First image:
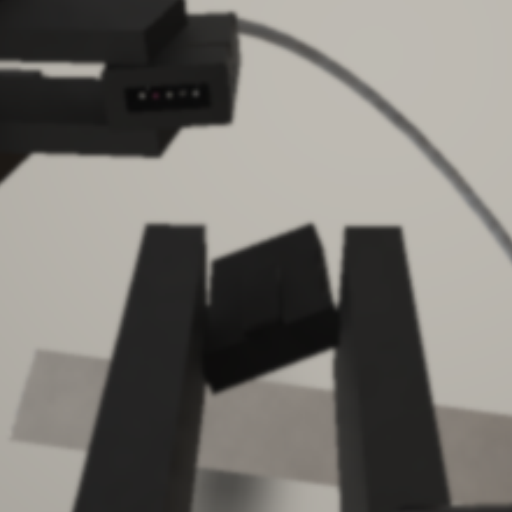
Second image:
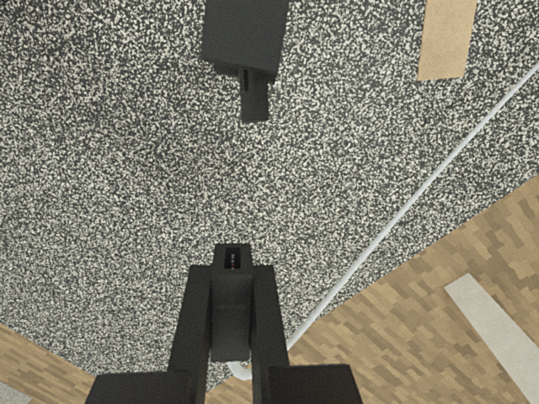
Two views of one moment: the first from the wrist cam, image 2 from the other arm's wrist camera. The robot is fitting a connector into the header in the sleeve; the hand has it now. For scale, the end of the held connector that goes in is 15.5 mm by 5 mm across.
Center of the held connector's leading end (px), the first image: [267, 254]
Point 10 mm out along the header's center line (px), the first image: [160, 121]
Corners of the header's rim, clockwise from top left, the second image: [225, 247], [240, 247], [241, 268], [223, 268]
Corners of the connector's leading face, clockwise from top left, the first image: [210, 259], [313, 220], [324, 249], [223, 288]
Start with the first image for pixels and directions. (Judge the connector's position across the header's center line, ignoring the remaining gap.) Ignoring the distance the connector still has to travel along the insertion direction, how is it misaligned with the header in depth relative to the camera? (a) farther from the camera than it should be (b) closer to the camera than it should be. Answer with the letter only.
a
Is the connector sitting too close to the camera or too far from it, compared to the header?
Too far
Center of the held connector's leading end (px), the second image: [254, 122]
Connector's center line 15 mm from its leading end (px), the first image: [271, 315]
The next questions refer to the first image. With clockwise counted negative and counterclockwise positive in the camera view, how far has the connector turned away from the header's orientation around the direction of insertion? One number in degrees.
+17°
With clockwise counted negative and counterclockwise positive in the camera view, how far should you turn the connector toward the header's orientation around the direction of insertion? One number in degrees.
-17°
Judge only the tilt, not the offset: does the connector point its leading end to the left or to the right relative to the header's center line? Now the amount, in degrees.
2° left
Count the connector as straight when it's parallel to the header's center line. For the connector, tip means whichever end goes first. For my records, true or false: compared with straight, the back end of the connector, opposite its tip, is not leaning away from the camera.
True
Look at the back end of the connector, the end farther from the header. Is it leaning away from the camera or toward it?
Toward it
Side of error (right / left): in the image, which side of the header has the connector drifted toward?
Right
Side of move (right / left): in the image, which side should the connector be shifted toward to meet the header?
Left
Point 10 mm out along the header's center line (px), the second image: [233, 228]
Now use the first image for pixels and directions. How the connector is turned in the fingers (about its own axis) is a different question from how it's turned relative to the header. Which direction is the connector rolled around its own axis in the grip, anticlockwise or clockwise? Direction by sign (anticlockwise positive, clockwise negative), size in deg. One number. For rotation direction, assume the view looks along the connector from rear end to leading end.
22
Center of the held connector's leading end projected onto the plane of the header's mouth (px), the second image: [249, 236]
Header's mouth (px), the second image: [232, 257]
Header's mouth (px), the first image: [168, 98]
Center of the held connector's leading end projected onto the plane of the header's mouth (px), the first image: [272, 122]
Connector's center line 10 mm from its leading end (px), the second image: [253, 92]
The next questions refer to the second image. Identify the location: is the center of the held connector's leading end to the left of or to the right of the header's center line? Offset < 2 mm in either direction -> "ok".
Right
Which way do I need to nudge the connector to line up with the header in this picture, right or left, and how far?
Left, 5.8 mm
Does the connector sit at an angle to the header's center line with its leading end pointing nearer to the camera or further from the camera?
Nearer
